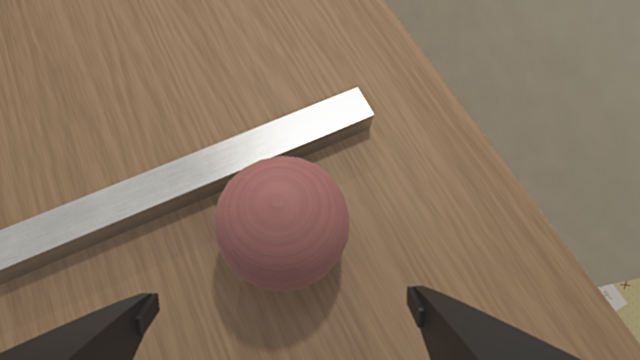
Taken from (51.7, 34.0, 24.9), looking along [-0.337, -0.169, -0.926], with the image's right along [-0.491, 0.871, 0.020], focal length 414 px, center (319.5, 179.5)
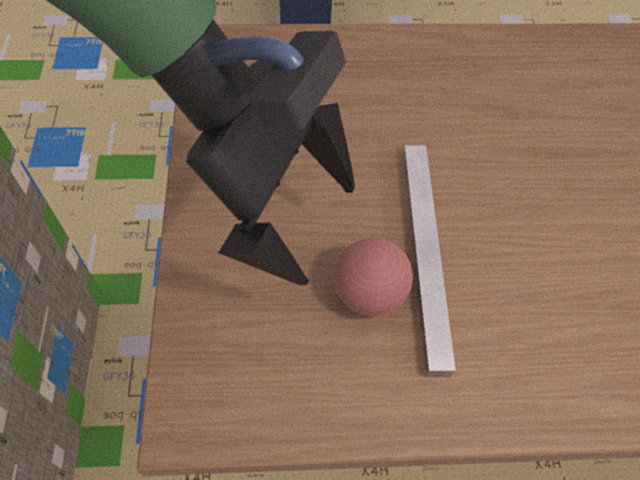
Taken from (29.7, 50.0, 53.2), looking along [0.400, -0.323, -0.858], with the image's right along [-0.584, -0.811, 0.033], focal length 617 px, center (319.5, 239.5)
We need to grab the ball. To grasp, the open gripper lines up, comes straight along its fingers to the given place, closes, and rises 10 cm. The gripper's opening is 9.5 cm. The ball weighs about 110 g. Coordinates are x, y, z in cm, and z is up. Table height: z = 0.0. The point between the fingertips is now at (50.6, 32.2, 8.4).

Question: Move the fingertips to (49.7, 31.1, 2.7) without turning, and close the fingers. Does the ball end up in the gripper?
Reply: No

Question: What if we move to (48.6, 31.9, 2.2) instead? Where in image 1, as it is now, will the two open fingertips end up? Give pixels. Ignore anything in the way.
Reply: (217, 276) and (393, 272)

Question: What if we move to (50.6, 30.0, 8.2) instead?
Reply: (115, 272) and (354, 266)

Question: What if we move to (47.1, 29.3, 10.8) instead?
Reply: (134, 168) and (390, 163)

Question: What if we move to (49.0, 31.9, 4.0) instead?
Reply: (204, 278) and (394, 273)
